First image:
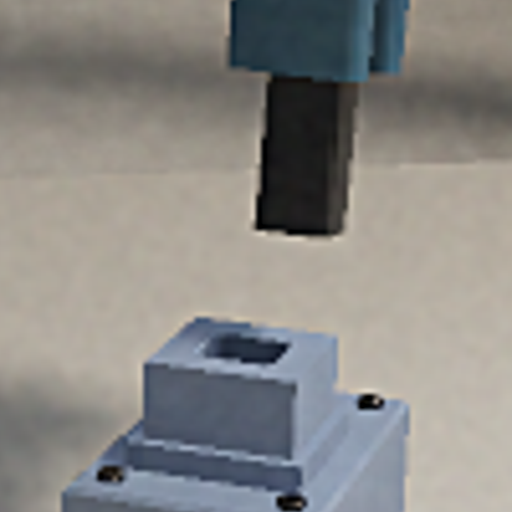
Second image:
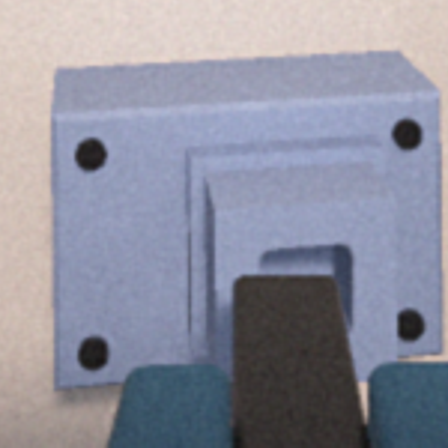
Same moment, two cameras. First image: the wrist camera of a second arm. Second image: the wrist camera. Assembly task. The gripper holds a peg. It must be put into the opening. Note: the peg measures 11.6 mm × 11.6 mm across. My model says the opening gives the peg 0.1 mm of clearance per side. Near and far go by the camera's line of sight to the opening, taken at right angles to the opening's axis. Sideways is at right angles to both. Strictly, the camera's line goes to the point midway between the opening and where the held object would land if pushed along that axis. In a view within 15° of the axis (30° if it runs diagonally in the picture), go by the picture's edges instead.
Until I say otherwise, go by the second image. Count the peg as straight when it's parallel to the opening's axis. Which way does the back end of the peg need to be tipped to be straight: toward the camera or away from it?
The back end needs to be tipped away from the camera.
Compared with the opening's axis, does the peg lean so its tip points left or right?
right
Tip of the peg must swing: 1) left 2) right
1
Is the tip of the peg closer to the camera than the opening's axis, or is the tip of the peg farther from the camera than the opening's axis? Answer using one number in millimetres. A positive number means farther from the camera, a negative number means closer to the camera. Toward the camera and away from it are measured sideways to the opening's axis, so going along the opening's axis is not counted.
-7.8
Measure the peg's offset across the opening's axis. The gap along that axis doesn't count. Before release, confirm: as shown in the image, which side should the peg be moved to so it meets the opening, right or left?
Right
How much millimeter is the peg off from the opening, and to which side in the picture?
3.6 mm to the left
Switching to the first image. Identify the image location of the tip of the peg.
x=300, y=230
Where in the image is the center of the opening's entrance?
x=244, y=348
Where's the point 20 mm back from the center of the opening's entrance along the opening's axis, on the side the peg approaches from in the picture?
x=249, y=220
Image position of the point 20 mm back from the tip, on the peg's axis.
x=312, y=97
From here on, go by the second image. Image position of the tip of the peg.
x=285, y=328
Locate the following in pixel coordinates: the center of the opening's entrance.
x=307, y=295
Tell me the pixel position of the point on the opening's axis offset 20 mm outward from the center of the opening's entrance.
x=345, y=391
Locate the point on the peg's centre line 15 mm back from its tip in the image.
x=294, y=414
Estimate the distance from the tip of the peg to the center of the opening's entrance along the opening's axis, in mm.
17.7 mm
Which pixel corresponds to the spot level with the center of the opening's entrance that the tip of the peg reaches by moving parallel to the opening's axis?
x=259, y=251
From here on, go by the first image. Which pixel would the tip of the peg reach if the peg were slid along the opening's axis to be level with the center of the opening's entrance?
x=294, y=341
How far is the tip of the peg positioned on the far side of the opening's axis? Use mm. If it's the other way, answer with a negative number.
4.0
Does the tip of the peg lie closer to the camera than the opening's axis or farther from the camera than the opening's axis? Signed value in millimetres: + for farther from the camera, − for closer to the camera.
4.0
